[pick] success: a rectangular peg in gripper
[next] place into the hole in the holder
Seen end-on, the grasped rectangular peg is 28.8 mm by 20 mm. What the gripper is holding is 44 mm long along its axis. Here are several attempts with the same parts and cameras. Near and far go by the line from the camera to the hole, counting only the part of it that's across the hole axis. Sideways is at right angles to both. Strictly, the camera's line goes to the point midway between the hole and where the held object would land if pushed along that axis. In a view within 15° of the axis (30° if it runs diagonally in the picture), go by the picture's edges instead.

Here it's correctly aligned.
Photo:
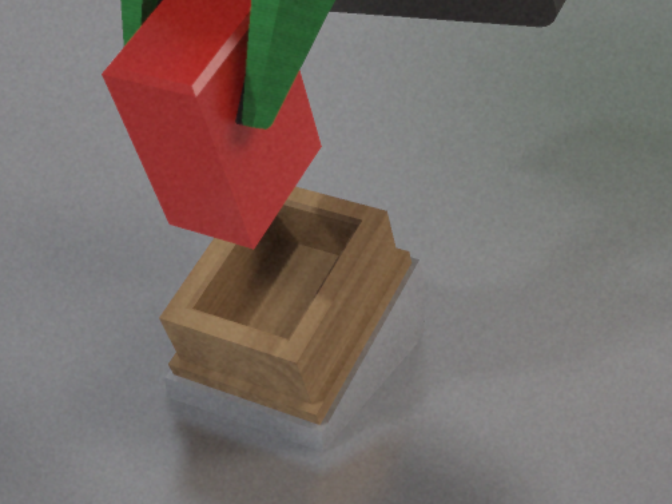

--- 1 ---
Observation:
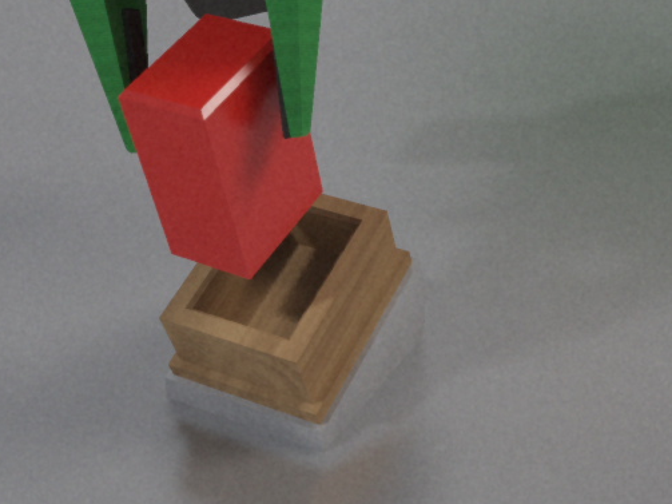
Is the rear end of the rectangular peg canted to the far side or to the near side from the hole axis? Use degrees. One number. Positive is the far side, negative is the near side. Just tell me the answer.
6

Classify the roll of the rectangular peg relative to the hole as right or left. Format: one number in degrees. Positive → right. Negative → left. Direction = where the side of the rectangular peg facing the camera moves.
-2

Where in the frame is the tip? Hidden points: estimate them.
(249, 226)

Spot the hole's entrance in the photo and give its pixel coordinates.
(275, 263)

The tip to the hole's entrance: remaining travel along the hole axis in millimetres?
11.4 mm

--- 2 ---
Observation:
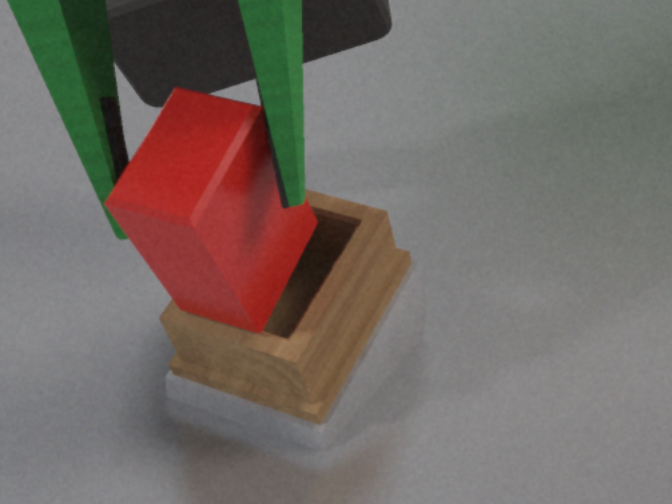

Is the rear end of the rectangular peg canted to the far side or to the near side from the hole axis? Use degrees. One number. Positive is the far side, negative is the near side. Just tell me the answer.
-6

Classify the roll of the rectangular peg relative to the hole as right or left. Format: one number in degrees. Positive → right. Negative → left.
1

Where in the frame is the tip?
(251, 268)

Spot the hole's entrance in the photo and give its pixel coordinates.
(275, 263)

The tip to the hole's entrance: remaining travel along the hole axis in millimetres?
2.1 mm

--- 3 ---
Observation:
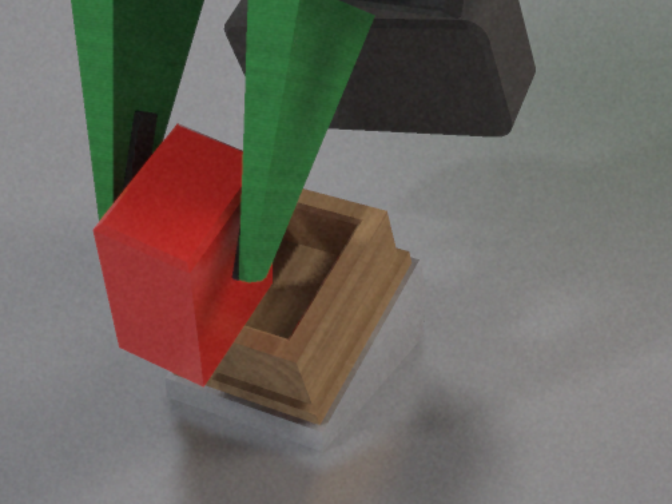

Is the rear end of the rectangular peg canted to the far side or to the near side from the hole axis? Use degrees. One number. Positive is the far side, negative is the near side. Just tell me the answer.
-9

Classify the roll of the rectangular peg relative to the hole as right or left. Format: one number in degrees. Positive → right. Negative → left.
0

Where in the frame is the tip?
(198, 317)

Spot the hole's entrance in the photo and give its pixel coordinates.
(275, 263)

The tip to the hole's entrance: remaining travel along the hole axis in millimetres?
2.7 mm

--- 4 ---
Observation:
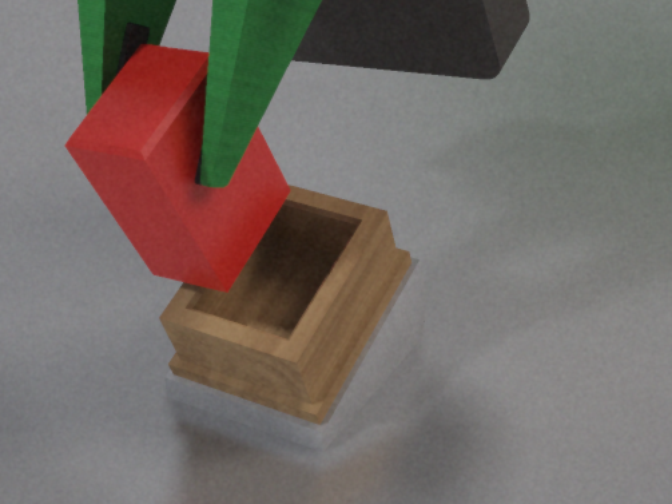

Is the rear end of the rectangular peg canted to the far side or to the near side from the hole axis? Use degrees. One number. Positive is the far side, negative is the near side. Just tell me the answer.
3

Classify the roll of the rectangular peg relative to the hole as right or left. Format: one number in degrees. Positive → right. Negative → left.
0

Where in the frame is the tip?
(224, 235)

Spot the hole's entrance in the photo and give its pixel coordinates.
(275, 263)

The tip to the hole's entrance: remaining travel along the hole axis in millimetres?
5.6 mm

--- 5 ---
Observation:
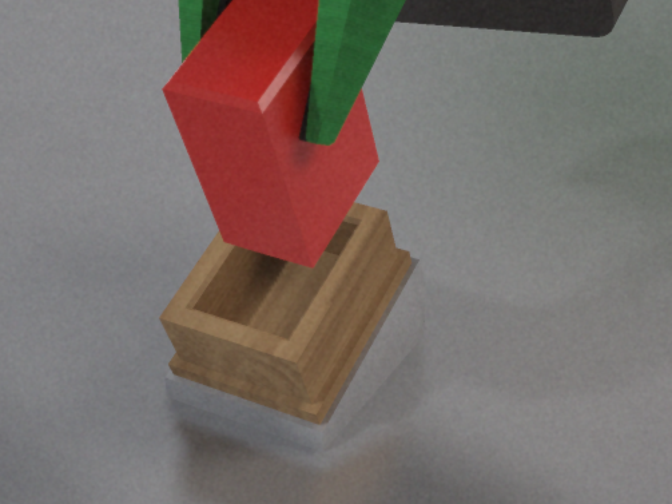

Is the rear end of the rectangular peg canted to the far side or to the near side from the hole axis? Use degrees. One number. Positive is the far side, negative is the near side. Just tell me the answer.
0

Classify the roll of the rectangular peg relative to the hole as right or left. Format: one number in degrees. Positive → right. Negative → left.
0

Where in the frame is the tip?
(304, 205)

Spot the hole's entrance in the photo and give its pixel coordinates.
(275, 263)

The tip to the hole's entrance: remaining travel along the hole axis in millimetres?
26.3 mm

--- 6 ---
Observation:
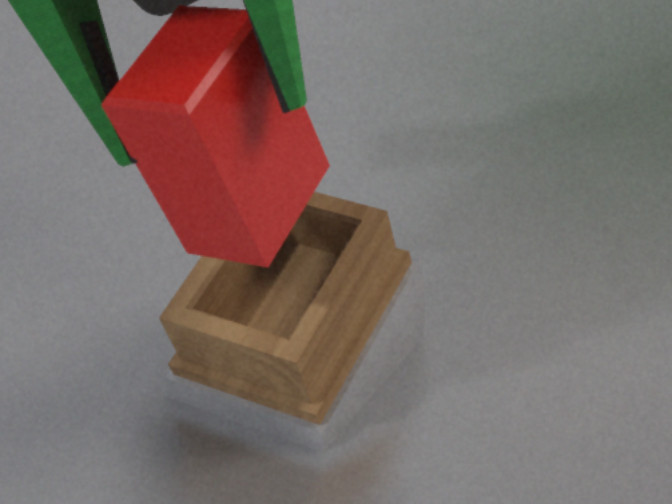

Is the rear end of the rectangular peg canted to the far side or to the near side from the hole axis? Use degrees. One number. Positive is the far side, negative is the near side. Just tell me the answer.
6

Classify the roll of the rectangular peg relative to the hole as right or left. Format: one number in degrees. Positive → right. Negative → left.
2

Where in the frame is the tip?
(261, 212)

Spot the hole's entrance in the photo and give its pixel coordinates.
(275, 263)

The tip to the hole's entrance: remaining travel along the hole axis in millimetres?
16.8 mm

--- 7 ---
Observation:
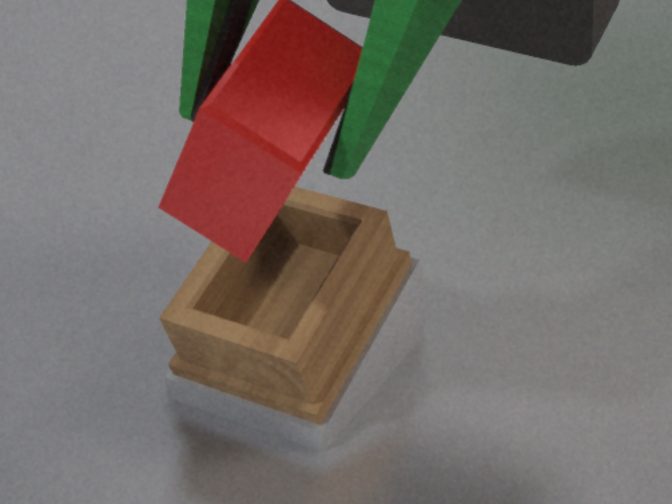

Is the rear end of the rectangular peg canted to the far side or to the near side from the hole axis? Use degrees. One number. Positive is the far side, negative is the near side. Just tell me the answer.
-25

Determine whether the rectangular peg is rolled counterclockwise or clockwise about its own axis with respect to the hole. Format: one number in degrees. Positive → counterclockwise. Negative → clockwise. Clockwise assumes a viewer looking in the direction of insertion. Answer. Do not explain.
0

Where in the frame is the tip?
(237, 183)

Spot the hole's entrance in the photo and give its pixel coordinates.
(275, 263)

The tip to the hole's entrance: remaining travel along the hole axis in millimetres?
28.6 mm
